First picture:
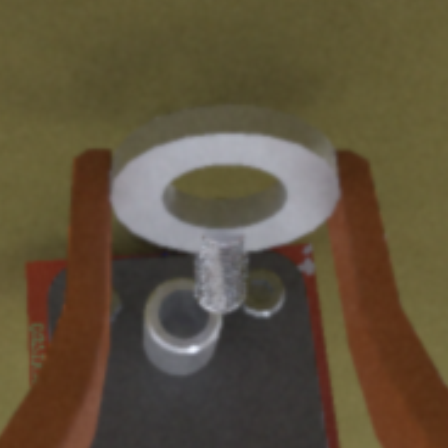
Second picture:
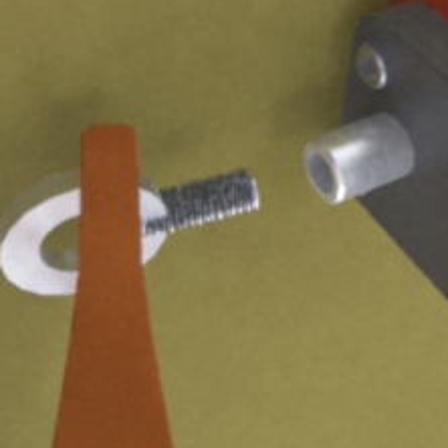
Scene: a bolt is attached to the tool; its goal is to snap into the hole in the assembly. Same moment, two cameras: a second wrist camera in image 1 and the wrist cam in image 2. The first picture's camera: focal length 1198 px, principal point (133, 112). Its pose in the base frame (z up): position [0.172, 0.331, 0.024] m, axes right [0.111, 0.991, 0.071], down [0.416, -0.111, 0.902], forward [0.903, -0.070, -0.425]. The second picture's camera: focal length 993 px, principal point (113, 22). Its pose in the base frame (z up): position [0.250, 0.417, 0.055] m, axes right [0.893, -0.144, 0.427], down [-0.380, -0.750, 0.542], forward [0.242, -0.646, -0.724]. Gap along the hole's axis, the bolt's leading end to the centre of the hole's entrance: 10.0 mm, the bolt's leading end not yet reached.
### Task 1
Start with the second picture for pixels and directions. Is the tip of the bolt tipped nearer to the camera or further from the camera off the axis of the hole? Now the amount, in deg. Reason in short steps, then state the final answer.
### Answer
If it were straight, the bolt would be seen about 67° from end-on
It's seen about 76° from end-on
Its rear end leans 76 - 67 = 9° further from the camera, so its tip points nearer to the camera
Answer: 9 degrees nearer
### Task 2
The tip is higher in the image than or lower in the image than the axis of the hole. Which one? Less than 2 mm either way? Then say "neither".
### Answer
neither
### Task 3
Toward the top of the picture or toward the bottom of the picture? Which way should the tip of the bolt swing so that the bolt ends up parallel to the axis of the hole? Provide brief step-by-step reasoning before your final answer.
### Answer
Tip at (251, 188)
20 mm back along its center line: (77, 232)
If it were straight, that would be at (87, 252)
The difference has a component of 22.7 px toward the top of the picture
At about 9.53 px/mm, that's 22.7 / 9.53 = 2.4 mm
Its rear end leans asin(2.4 / 20) = 7° that way, so its tip points toward the bottom of the picture
Answer: Up
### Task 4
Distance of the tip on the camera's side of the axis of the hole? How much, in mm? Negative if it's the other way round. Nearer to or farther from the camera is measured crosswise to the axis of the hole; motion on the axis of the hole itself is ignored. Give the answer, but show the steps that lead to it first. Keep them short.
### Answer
The second picture: tip at (251, 188), hole at (320, 172)
The first picture: tip at (220, 290), hole at (183, 313)
Let g be the gap along the axis, d the offset away from the second picture's camera, and s the offset downward in the second picture
s ≈ -1.2 mm
In the second picture it looks 7.7 mm out along the axis: 0.89 g + 0.45 d = 7.7
In the first picture it looks 3.0 mm across the axis (right is positive): -0.93 d - 0.38 s = 3.0
Solving: g = 10.0 mm, d = -2.7 mm
Answer: 2.7
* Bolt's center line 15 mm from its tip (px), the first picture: (223, 210)
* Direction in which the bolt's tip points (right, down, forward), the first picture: [0.04, 0.58, 0.81]
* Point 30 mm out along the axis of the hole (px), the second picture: (86, 265)
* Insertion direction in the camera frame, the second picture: [0.90, -0.28, 0.32]
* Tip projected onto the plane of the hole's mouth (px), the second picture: (326, 158)
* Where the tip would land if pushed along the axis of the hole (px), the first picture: (212, 319)
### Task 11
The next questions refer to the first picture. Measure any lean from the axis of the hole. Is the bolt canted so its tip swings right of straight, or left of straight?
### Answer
Right
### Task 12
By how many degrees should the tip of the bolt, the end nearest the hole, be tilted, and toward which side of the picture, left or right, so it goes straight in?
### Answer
5° to the left
